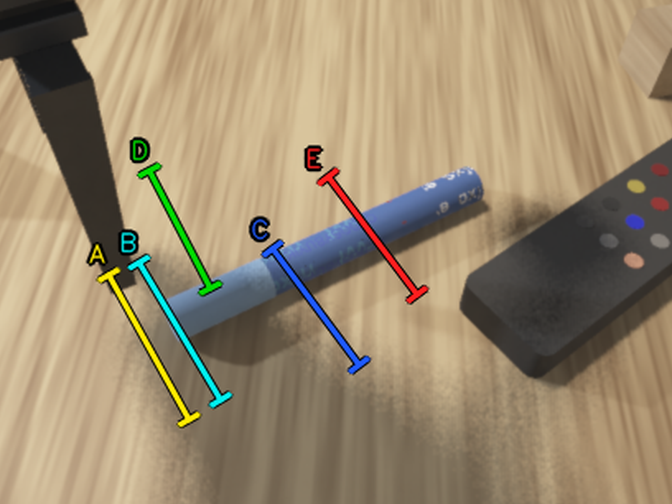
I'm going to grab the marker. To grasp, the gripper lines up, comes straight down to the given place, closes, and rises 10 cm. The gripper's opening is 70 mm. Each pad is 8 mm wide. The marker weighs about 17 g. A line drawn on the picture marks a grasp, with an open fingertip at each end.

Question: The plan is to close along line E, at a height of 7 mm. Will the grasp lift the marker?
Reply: Yes.
